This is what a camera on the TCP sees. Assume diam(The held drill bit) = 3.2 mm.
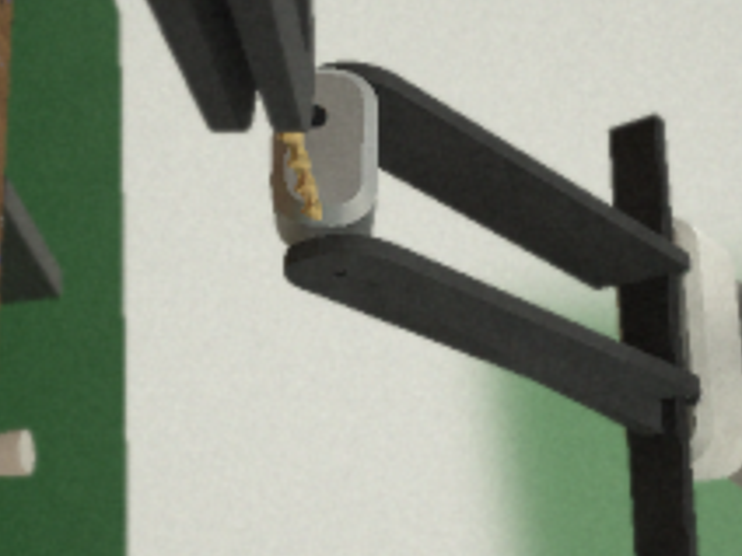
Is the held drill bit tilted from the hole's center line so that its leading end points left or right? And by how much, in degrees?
right, 5°
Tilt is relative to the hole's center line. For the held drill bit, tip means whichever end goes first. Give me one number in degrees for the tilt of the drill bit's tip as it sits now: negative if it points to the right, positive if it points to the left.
-5°
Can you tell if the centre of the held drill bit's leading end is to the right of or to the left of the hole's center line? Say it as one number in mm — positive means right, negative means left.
-0.8
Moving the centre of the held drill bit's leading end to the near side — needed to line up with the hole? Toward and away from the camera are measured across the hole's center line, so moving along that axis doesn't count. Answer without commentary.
no
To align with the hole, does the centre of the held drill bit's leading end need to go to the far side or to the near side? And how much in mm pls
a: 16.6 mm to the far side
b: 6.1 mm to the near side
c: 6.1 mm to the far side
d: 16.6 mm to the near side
a
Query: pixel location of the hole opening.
[313, 115]
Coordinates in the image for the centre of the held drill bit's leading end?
[312, 213]
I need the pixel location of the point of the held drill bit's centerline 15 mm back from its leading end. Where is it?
[300, 170]
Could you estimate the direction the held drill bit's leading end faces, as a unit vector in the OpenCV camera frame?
[0.01, 0.29, 0.96]
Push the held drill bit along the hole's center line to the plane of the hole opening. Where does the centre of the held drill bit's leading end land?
[312, 214]
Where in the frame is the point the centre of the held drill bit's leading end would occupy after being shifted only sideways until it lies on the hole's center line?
[313, 115]
